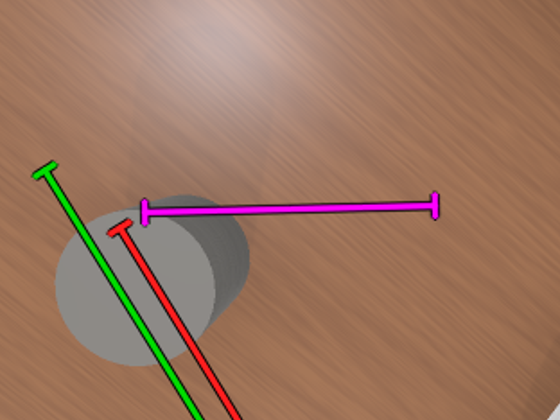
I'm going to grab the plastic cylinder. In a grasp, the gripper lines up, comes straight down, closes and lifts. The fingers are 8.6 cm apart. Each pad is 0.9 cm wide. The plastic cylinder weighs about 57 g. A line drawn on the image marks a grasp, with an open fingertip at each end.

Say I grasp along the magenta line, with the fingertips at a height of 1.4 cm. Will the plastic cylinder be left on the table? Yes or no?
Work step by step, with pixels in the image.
Open fingertips: (144, 212) and (435, 205)
Way in: a finger hits the plastic cylinder at (98, 217).
Answer: Yes
